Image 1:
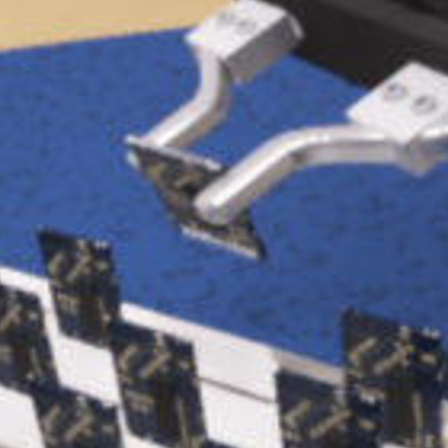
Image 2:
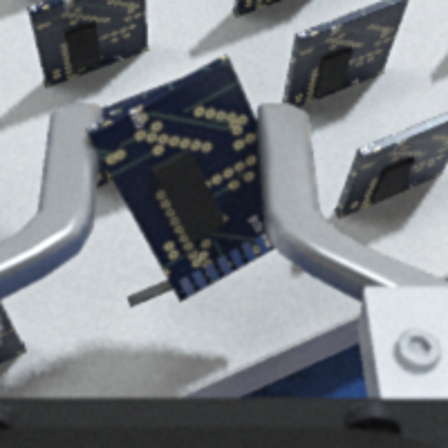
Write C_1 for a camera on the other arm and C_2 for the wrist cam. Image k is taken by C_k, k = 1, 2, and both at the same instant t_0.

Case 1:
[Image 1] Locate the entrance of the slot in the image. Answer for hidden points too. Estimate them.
[232, 389]
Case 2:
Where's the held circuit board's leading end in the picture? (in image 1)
[222, 243]
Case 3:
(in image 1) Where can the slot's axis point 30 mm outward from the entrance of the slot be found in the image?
[215, 265]
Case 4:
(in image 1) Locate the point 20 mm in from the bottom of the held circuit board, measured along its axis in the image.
[195, 192]
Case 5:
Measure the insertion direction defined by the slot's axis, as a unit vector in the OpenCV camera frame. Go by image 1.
[0.10, 0.80, 0.59]
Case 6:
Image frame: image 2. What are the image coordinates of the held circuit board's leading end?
[241, 264]
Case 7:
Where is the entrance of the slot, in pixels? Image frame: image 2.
[185, 277]
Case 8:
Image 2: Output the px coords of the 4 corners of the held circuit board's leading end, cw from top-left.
[176, 295], [301, 225], [306, 232], [180, 303]
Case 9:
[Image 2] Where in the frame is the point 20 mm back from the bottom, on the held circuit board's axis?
[194, 168]
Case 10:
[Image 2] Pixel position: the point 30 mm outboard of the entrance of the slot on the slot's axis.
[187, 220]
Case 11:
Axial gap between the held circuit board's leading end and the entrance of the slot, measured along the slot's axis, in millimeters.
29.3 mm
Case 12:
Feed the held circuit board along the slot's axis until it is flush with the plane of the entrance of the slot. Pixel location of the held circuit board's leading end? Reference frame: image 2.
[233, 315]
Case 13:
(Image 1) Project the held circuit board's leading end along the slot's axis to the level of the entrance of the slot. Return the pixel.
[238, 362]
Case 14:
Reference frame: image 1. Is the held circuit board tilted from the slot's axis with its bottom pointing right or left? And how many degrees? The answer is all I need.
11° right
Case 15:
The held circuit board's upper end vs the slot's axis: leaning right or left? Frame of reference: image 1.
Left
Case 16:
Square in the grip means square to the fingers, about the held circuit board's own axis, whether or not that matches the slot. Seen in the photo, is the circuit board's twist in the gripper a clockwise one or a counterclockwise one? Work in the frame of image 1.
It's a counterclockwise twist.
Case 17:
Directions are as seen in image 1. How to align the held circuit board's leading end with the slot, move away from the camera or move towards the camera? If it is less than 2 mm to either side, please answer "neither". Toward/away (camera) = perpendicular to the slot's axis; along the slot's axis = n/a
Towards
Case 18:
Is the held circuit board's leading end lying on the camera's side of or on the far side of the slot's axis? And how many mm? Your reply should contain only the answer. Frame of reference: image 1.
9.8 mm to the far side
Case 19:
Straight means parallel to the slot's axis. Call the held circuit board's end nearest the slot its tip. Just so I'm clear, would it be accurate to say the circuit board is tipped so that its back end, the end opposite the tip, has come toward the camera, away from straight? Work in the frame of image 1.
Yes
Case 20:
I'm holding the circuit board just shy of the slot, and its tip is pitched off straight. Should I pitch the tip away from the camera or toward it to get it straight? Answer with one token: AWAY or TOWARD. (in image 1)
TOWARD
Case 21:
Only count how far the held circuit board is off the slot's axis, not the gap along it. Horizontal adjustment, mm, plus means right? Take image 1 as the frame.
-2.0 mm
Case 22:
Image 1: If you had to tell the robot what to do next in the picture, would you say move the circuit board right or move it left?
I'd say move it left.
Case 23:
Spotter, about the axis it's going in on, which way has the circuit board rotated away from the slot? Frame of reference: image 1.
Counterclockwise
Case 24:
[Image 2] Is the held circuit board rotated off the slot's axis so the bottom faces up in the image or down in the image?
Down
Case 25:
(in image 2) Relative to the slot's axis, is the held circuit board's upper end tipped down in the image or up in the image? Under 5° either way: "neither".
Up
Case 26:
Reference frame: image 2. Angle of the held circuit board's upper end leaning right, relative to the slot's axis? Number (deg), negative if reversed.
-20
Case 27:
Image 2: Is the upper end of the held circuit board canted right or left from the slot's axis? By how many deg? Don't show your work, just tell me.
20° left
